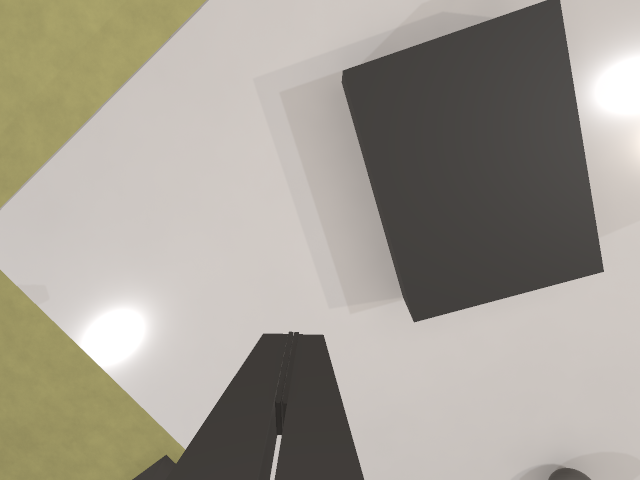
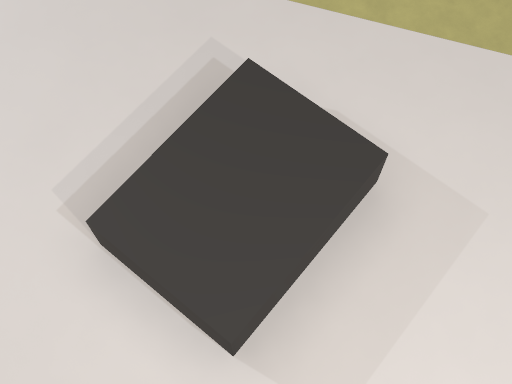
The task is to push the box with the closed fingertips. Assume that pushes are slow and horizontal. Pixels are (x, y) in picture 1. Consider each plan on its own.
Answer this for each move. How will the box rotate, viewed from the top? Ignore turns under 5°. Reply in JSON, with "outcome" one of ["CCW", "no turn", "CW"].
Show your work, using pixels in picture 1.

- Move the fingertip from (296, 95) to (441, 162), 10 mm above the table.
Center of mass: (467, 173)
The line of the push goes through the center of mass.
The fingertip meets that side 41° from head-on, so it slides along it, and the force ends up left of the center of mass.
That turns it clockwise.
Answer: {"outcome": "CW"}

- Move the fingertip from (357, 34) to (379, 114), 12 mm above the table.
Center of mass: (467, 173)
Looking along the push, its line passes 41 mm right of the center of mass.
Pushing on the right turns it counterclockwise.
Answer: {"outcome": "CCW"}
